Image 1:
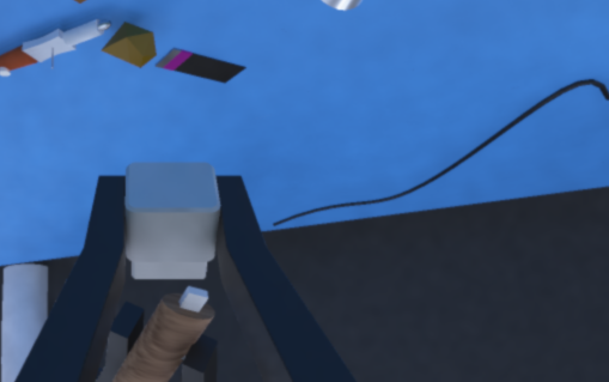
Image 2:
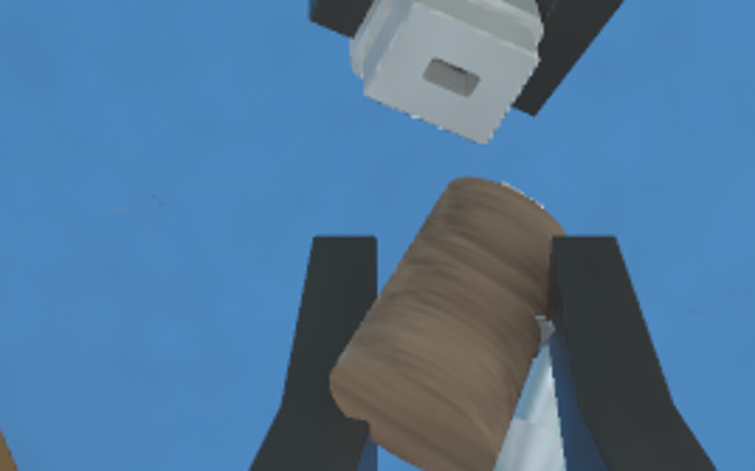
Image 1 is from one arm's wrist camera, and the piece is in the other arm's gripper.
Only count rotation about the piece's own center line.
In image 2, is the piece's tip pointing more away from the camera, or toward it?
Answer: away
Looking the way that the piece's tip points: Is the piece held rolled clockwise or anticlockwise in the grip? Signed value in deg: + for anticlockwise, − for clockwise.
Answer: -28
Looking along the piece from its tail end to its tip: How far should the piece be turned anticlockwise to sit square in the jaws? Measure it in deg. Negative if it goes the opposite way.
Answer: 28
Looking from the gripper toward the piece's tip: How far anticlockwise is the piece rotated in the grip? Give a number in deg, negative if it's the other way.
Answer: -28
